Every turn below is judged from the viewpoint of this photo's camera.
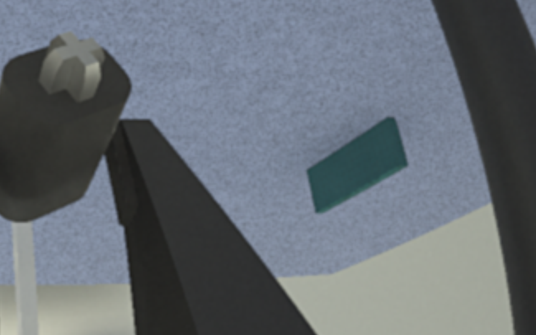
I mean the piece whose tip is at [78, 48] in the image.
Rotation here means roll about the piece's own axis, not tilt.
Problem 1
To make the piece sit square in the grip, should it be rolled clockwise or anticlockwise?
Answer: clockwise
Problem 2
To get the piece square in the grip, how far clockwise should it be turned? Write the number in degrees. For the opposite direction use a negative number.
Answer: 26
